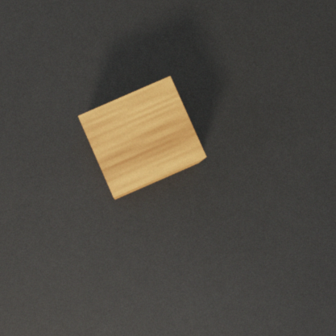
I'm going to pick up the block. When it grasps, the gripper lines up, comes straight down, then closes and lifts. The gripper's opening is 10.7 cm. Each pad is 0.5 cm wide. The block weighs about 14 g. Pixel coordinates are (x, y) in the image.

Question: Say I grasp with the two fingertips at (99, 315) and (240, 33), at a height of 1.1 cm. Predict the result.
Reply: A finger catches its edge, and pushes it aside.
